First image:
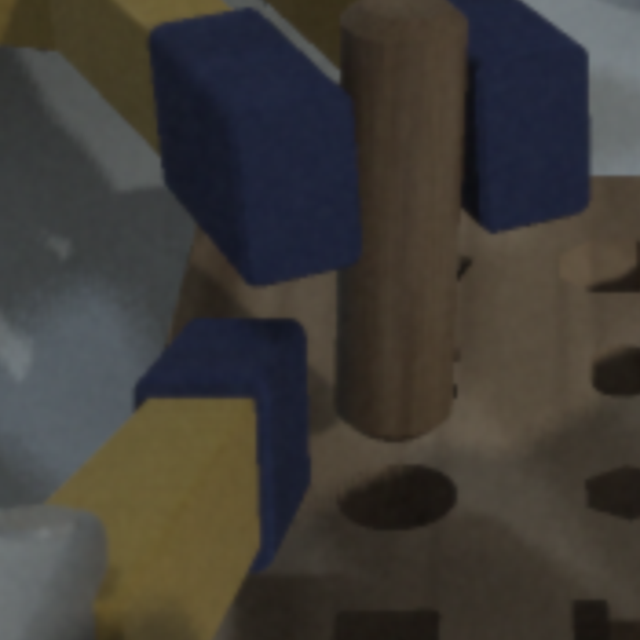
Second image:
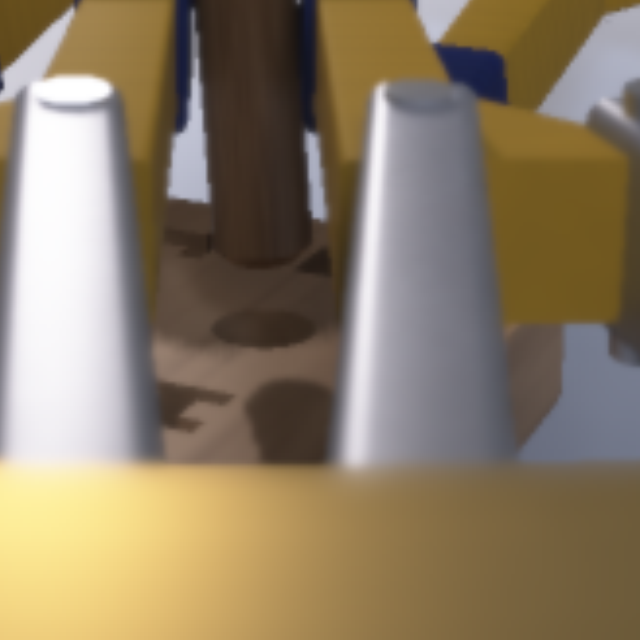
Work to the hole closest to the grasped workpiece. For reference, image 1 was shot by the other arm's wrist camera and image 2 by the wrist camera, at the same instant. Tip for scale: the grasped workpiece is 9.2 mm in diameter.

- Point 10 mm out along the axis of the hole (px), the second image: (264, 226)
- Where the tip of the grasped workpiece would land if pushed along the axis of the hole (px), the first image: (397, 496)
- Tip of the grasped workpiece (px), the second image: (264, 257)
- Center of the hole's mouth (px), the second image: (263, 328)
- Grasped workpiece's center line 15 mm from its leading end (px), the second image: (252, 99)
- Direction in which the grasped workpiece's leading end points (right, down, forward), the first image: [-0.07, 0.88, 0.47]
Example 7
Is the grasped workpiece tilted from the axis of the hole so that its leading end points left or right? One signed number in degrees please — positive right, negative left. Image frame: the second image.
+4
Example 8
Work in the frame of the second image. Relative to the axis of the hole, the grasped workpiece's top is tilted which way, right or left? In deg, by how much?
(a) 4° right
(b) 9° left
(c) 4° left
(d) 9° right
c
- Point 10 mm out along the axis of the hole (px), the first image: (391, 389)
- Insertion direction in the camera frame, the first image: [-0.01, 0.87, 0.50]
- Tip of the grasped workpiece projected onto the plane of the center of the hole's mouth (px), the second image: (263, 328)
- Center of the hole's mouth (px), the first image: (397, 496)
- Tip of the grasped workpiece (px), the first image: (393, 421)
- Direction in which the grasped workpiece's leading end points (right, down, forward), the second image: [0.07, 0.98, 0.18]
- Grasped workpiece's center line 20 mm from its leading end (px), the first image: (399, 189)
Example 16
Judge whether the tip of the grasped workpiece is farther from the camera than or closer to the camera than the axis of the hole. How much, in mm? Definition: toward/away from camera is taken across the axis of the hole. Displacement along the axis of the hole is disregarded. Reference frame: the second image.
0.0 mm
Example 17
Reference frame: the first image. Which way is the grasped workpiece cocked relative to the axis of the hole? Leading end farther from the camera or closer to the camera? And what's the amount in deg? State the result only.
1° closer
